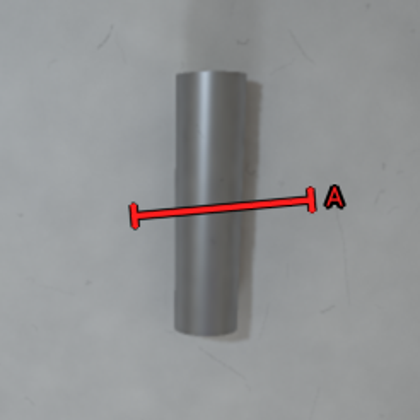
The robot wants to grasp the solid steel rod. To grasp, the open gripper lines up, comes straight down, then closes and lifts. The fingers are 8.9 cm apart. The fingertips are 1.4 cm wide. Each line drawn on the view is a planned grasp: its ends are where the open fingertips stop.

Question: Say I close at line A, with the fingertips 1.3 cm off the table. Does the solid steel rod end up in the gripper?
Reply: Yes.
